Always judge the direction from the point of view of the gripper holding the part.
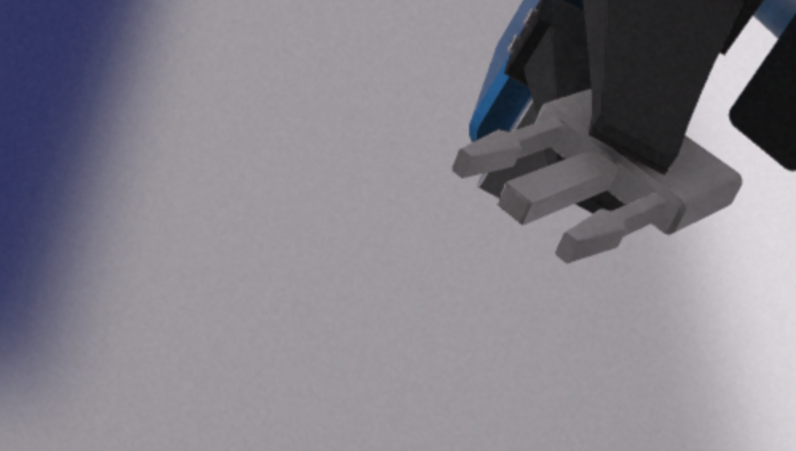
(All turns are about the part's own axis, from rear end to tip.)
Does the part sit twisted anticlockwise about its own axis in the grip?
No
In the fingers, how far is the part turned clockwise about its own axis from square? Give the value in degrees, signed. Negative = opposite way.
7
